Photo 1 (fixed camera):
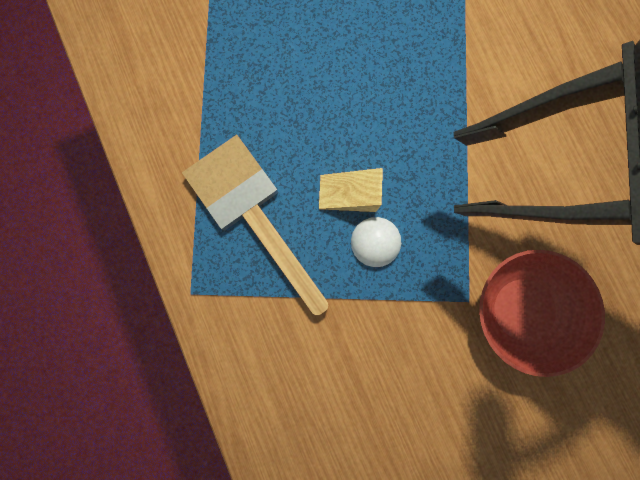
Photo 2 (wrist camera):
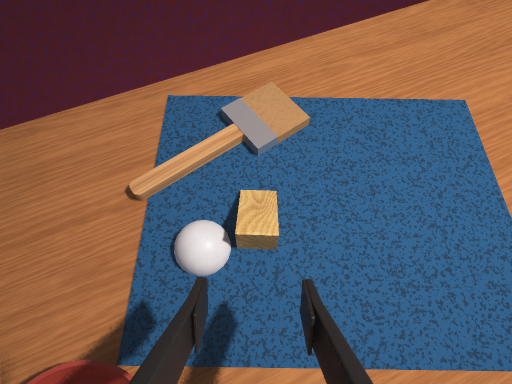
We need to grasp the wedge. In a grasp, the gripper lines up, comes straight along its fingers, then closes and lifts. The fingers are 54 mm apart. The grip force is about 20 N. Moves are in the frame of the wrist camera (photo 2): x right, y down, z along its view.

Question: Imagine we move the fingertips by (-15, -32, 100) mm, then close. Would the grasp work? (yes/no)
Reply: no

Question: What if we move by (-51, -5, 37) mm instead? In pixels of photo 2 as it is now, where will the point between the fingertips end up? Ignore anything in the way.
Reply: (181, 270)

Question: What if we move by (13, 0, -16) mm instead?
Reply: (278, 305)

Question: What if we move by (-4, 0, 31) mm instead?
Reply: (248, 280)

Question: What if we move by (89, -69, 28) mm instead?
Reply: (387, 178)

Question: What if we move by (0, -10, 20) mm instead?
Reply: (254, 269)

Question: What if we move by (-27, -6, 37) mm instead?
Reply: (215, 269)

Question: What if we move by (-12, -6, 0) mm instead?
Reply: (234, 283)
